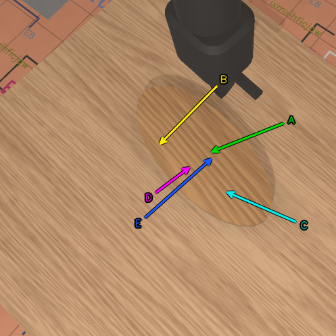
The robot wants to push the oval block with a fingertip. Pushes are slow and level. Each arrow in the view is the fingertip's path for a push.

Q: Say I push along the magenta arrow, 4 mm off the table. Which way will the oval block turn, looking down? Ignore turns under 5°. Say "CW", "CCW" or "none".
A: none
